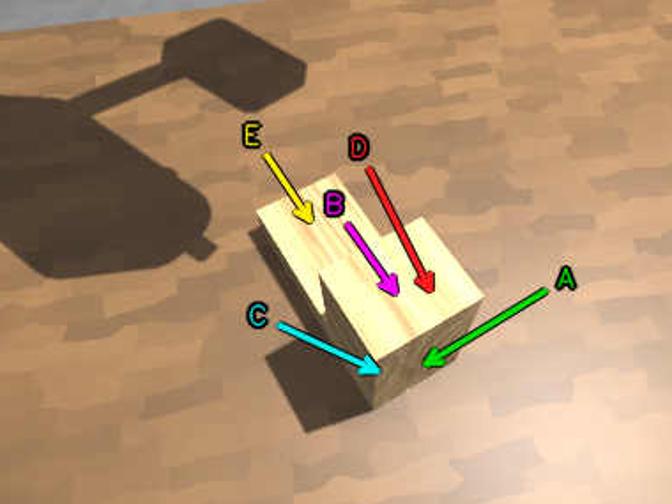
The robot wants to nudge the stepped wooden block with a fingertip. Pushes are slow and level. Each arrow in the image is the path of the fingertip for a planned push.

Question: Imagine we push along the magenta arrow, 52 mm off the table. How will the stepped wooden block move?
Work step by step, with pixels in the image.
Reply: The push goes from (347, 225) to (394, 292).
In the image, it goes mostly down.
The center of mass is at (372, 297). Projected to the push's height, it's at (373, 264).
The push's line passes through the center of mass.
Pushing down, through the center of mass, slides it with almost no turn.
Answer: It slides along with almost no turn.
